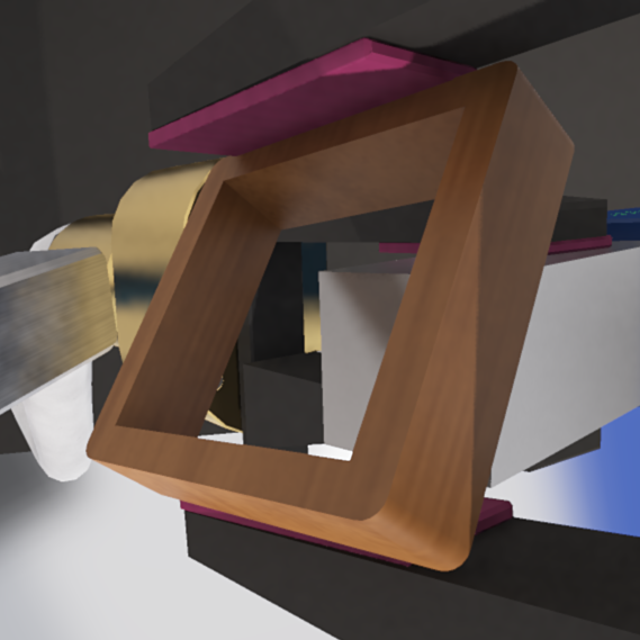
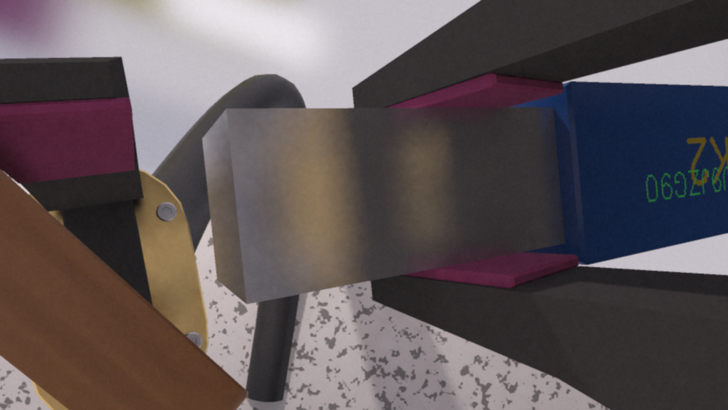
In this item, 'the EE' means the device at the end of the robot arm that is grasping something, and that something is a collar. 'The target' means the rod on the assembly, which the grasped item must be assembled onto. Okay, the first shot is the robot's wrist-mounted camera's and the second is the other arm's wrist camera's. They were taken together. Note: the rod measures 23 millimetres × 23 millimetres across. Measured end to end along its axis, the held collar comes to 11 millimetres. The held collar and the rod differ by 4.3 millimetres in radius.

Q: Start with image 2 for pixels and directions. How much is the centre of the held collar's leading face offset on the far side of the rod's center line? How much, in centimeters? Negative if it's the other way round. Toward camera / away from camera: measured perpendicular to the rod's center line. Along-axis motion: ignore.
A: 0.32
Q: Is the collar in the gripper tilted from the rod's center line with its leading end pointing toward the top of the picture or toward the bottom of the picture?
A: up
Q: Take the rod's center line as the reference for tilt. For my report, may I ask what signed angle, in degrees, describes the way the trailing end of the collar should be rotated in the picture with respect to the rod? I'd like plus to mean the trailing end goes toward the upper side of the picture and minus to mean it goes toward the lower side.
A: +37°
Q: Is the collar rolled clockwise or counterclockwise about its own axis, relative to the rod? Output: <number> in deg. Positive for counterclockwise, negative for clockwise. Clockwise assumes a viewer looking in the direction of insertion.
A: 6
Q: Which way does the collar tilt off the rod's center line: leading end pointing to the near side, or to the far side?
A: far side
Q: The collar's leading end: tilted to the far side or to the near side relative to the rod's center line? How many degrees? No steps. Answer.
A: 6° to the far side
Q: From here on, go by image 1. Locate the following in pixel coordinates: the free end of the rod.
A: (397, 370)
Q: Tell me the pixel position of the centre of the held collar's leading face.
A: (338, 338)
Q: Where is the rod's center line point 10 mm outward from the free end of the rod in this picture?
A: (344, 387)
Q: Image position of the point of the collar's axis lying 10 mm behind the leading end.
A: (274, 287)
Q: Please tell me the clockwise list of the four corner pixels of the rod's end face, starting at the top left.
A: (318, 271), (492, 276), (491, 488), (324, 444)
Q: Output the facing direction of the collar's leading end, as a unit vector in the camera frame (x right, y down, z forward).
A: [0.71, 0.49, 0.50]
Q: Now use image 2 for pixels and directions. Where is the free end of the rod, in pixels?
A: (220, 208)
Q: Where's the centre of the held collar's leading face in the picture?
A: (110, 268)
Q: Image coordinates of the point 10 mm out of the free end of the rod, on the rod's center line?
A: (141, 216)
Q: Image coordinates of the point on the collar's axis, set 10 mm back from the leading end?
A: (41, 328)
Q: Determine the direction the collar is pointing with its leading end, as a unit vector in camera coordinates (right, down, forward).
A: [0.60, -0.67, 0.43]
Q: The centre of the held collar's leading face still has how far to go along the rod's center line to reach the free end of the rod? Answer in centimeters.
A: 1.44 cm
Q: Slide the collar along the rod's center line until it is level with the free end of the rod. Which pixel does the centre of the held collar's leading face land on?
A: (222, 253)
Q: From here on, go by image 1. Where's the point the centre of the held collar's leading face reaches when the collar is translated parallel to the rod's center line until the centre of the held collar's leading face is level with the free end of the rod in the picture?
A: (418, 318)
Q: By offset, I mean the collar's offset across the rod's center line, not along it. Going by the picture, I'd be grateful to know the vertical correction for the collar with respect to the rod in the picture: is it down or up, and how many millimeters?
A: Down, 5.2 mm
